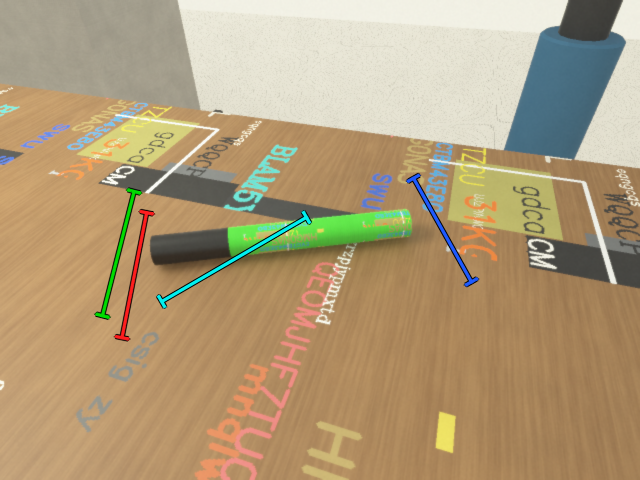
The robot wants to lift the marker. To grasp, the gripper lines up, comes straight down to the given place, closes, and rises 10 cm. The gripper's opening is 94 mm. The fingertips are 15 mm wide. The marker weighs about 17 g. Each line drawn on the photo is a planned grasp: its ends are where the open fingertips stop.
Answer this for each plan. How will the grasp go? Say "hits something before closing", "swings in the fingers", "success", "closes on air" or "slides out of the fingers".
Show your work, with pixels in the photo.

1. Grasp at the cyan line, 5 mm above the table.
Open fingertips: (161, 301) and (306, 217)
Way in: clear.
The fingers overlap it by 12 mm from their tips.
Width at the pads: 48 mm
Once gripped, the pads press on it head-on.
Weight: about 17 g
Center of mass: (284, 236), 15 mm horizontally from the middle of where it's gripped
The pads can hold that.
Answer: success
